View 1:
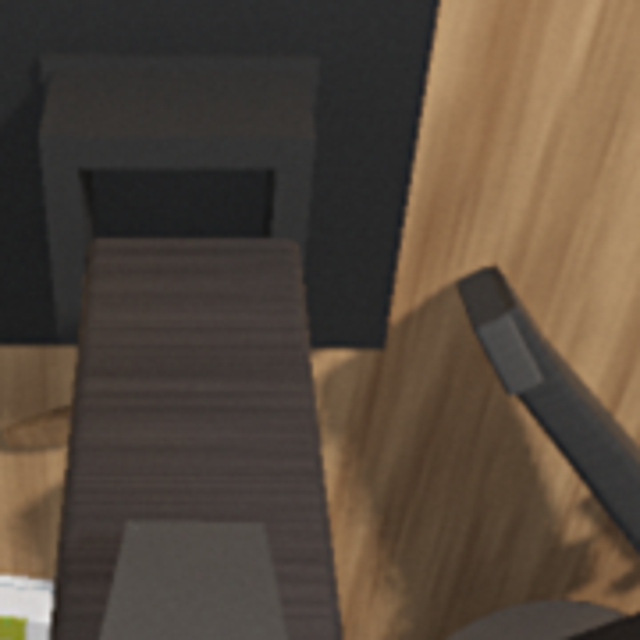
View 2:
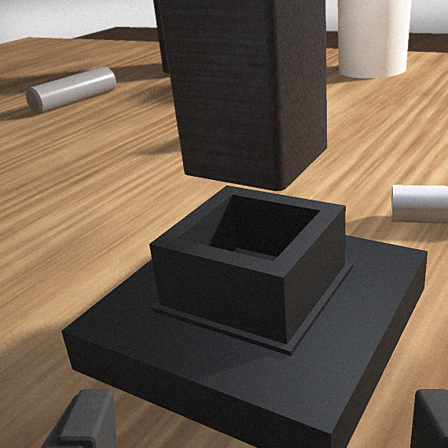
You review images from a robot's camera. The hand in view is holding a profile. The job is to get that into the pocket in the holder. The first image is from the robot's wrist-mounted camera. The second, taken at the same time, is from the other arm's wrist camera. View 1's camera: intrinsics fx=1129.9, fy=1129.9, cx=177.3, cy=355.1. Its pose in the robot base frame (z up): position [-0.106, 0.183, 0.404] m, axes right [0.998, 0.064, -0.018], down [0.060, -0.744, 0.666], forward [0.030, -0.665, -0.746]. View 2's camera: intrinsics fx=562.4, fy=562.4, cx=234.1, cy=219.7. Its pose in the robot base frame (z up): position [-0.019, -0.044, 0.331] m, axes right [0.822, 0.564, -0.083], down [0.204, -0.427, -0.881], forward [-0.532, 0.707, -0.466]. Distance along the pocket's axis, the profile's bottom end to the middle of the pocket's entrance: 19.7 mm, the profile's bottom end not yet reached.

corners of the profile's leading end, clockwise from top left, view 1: [86, 238], [300, 238], [286, 388], [97, 388]
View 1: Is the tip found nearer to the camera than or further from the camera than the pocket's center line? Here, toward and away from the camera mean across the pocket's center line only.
nearer
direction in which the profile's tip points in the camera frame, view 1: [0.01, -0.69, 0.72]
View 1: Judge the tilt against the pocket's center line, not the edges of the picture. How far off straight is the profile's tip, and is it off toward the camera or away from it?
2°, toward the camera
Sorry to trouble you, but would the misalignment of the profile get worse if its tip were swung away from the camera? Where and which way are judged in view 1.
No
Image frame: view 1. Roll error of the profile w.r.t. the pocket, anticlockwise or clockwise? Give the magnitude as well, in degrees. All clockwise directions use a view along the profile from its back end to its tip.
0 degrees
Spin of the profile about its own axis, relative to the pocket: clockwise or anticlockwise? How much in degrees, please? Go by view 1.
0 degrees
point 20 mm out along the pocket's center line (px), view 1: [174, 328]
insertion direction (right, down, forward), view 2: [0.08, 0.88, 0.47]
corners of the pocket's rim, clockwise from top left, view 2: [177, 238], [232, 194], [320, 210], [273, 261]
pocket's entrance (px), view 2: [250, 224]
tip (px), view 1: [192, 318]
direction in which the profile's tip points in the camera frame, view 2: [0.09, 0.86, 0.50]
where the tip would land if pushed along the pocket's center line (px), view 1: [193, 240]
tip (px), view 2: [257, 159]
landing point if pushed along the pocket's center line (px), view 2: [261, 223]
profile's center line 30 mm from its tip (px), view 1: [193, 472]
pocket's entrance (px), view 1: [177, 248]
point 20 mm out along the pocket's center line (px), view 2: [245, 159]
